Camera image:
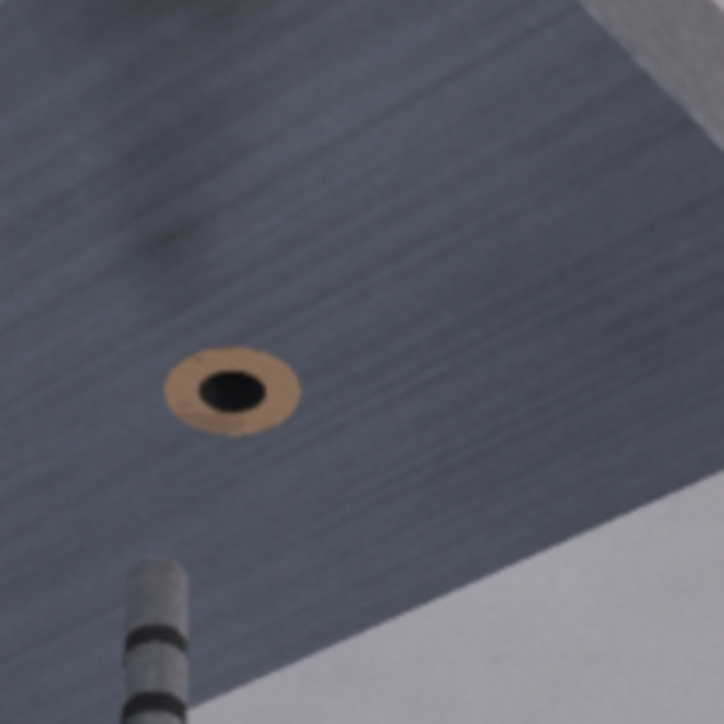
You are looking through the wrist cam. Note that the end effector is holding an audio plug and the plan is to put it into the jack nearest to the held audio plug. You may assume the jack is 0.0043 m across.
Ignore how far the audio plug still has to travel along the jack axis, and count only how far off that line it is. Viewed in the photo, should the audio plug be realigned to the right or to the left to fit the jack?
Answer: Right
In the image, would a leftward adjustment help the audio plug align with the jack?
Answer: No
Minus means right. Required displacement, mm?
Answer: -4.4 mm
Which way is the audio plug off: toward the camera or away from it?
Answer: Away from the camera, 2.2 mm.
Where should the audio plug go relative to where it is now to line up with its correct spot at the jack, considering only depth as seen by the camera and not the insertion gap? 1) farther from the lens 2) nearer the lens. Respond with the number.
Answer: 2
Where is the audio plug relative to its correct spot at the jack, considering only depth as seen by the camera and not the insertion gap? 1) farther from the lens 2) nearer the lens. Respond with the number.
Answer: 1
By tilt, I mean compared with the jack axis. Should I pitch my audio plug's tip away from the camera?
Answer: No.
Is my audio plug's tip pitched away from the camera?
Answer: Yes.
